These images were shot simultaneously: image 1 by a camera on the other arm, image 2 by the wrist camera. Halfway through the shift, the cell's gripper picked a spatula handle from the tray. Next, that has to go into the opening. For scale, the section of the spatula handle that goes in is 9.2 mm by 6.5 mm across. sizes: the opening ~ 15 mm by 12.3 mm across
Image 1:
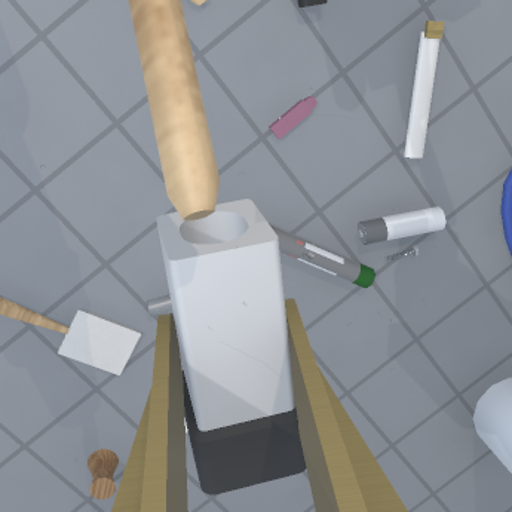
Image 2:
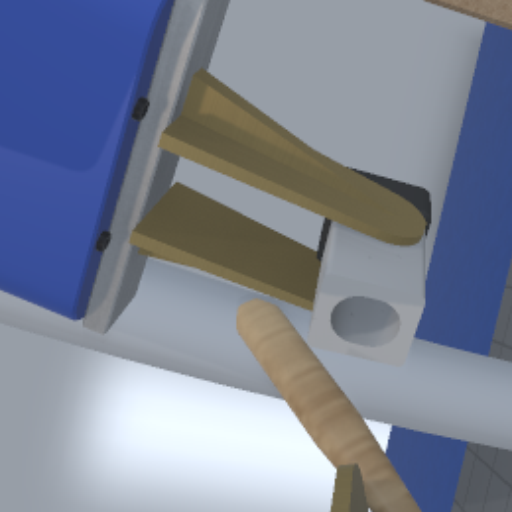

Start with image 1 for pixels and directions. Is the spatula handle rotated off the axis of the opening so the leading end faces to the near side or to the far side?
Near side
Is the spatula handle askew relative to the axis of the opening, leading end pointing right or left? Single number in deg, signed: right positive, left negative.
3
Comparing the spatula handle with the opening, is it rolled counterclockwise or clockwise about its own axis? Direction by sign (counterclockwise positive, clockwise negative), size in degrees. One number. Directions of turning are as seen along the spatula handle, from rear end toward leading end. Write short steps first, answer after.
Across its leading end, its midline runs from (186, 216) to (210, 214)
Matched to the opening, that would run from (185, 217) to (212, 212)
So it's rolled about 23° counterclockwise
Answer: 23
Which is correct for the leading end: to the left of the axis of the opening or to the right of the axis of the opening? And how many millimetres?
2.0 mm left
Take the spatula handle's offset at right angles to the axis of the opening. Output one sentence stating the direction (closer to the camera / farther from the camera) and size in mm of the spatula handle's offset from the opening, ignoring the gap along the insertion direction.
The spatula handle is 23.9 mm closer to the camera.
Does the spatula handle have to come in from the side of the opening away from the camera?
No
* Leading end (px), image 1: (198, 215)
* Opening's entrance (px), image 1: (213, 227)
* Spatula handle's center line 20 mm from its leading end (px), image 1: (172, 86)
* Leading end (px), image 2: (250, 308)
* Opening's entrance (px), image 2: (365, 322)
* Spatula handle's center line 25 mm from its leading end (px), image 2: (310, 390)
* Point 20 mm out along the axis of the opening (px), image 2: (360, 378)
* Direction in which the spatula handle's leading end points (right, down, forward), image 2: [-0.56, -0.61, 0.55]
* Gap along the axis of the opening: 12.2 mm
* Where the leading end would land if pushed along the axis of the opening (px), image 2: (259, 276)
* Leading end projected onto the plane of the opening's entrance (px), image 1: (210, 290)
